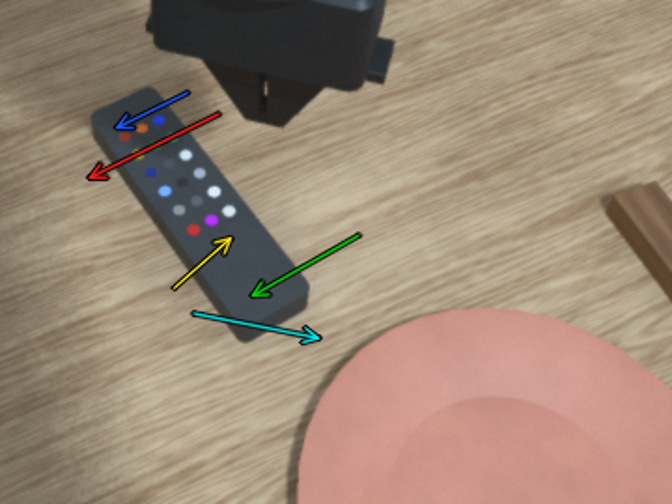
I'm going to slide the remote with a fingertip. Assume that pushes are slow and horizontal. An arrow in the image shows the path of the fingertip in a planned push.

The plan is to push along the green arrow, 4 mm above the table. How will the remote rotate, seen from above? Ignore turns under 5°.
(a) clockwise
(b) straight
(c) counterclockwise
a
